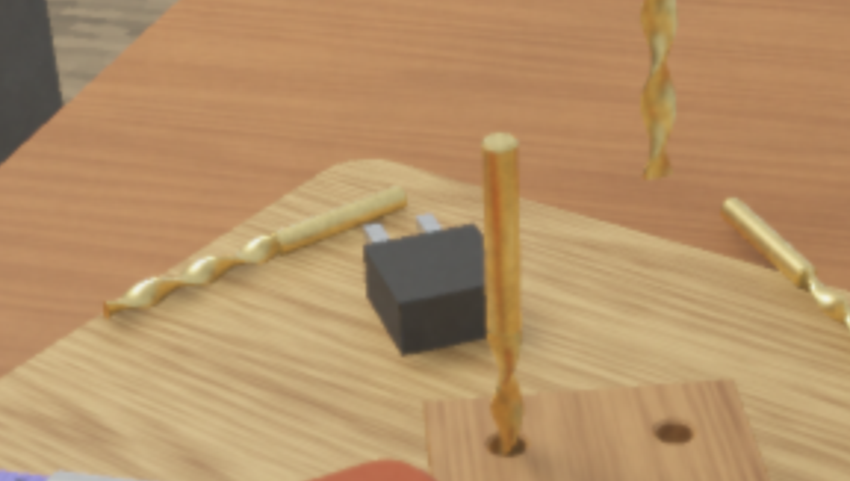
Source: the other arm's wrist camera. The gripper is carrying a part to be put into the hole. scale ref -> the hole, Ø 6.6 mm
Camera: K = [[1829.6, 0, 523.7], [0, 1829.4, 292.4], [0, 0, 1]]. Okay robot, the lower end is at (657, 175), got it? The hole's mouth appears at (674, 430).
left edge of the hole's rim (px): (655, 430)
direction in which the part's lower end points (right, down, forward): [0.02, 0.90, 0.43]
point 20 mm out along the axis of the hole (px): (677, 332)
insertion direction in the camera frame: [0.02, 0.86, 0.52]
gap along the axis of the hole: 0.0486 m
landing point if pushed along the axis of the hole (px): (651, 424)
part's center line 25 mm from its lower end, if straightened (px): (660, 29)

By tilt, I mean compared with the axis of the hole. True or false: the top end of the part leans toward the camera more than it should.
False
